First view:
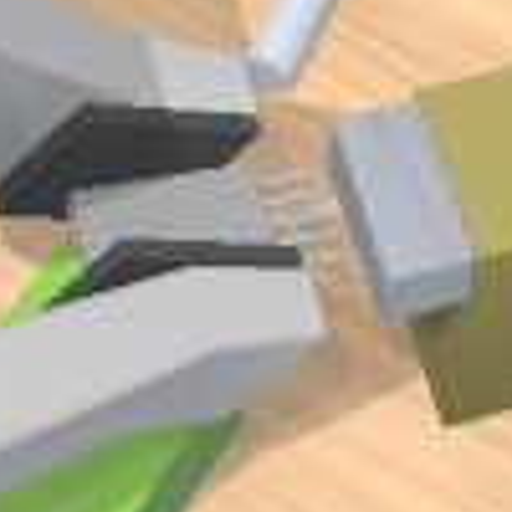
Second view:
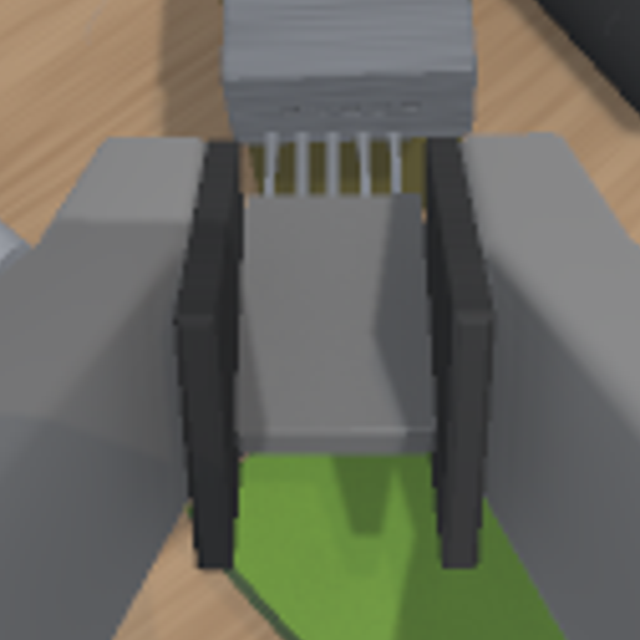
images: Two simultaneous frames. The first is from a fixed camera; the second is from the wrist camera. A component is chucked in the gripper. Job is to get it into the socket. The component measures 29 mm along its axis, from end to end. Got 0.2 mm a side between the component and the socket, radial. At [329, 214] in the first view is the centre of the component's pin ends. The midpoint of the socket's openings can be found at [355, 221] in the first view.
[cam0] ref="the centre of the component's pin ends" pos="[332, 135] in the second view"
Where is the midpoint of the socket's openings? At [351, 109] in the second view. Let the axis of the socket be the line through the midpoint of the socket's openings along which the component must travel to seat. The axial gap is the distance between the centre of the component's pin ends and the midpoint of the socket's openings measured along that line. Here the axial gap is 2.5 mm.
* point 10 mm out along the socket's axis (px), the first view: [270, 243]
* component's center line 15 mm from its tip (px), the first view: [205, 234]
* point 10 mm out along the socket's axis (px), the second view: [354, 213]
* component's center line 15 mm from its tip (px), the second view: [334, 280]
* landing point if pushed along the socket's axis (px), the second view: [332, 110]
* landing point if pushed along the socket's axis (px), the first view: [350, 209]
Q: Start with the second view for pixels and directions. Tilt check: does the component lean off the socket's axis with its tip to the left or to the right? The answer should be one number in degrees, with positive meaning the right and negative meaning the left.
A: 1
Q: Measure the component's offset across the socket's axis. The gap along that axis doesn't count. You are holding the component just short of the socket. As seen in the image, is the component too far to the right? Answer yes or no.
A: No
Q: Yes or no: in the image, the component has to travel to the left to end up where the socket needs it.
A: No
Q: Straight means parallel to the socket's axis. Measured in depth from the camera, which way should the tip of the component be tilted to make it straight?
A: Toward the camera
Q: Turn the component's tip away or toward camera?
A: toward
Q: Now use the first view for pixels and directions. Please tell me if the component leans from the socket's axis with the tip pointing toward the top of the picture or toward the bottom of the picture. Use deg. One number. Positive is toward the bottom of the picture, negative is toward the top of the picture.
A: 5
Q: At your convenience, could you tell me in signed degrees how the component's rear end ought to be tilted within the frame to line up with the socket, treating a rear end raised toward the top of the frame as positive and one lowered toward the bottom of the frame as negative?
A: -5°
